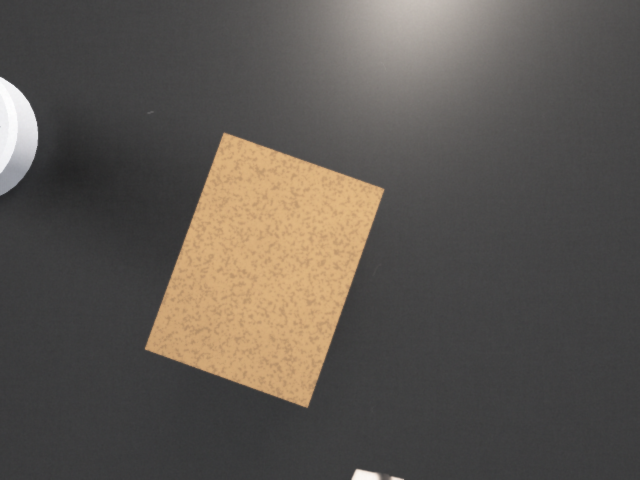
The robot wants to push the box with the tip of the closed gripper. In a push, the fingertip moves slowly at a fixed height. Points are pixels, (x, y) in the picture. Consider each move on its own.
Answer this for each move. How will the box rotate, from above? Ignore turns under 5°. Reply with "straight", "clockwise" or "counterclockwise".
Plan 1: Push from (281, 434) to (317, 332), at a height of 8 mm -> counterclockwise
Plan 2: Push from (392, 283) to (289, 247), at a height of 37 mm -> counterclockwise
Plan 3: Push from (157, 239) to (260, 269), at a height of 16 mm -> counterclockwise
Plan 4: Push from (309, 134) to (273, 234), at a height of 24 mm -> counterclockwise
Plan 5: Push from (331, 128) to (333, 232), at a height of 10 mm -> clockwise
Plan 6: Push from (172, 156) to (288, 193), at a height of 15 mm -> clockwise
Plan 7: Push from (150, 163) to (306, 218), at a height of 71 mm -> clockwise
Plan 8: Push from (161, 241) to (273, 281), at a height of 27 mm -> counterclockwise
